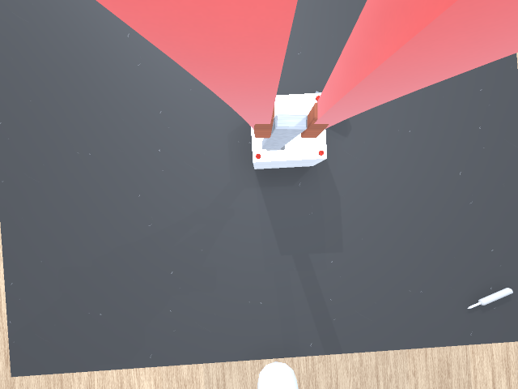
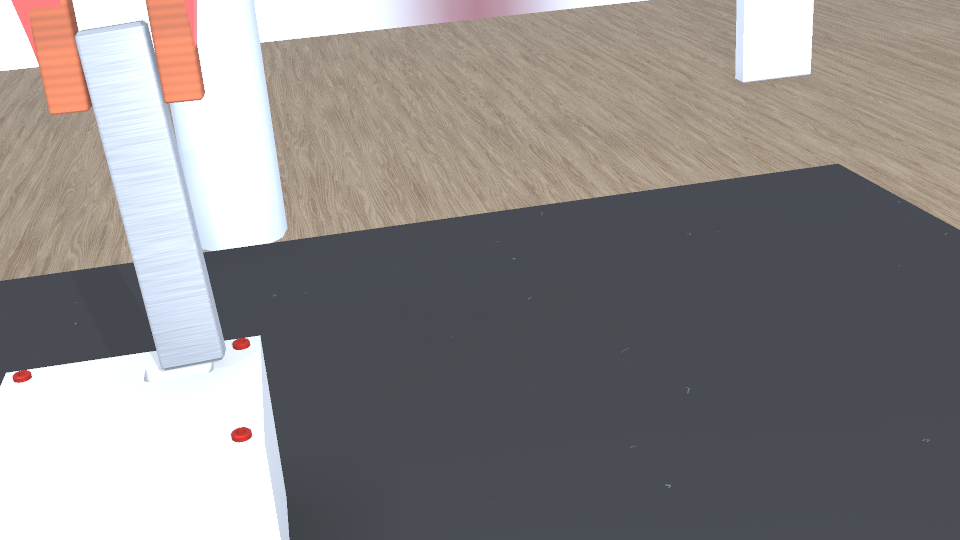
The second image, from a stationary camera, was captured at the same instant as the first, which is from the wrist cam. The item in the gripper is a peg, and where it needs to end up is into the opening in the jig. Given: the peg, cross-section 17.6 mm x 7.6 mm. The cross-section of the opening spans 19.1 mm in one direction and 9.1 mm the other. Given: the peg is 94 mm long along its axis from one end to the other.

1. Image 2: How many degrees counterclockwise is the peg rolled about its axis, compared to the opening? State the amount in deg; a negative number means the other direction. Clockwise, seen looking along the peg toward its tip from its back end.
-3

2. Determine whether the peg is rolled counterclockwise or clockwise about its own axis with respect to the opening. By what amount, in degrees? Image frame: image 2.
Clockwise, 3°

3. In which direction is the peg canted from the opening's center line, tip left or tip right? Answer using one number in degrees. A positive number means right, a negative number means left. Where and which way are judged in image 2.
3

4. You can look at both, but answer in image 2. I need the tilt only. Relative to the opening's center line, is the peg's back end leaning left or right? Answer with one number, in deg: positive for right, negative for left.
-3

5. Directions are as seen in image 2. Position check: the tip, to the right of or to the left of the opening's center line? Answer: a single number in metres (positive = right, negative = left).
0.005

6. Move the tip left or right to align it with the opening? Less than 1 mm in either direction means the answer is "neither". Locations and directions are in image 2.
Left

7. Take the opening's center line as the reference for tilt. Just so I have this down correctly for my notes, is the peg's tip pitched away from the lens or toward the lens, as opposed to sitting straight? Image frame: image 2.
Toward

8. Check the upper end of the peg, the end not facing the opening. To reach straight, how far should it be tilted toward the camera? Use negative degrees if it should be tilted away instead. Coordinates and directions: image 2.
6°
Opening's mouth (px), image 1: (275, 145)
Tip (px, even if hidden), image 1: (270, 145)
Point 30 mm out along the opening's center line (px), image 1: (278, 137)
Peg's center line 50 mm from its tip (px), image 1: (279, 136)
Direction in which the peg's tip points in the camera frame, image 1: [-0.07, -0.09, 0.99]
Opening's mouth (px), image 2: (179, 370)
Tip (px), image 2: (194, 361)
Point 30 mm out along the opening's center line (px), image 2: (160, 271)
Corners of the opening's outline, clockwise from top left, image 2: (145, 368), (213, 357), (213, 372), (143, 382)
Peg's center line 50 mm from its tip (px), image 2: (151, 190)
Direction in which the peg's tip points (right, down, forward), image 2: [0.15, 0.94, 0.31]
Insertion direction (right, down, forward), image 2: [0.07, 0.92, 0.38]
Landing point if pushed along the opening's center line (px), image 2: (195, 367)
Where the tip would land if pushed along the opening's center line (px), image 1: (270, 145)

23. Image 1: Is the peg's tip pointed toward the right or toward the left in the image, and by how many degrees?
Toward the left, 4°
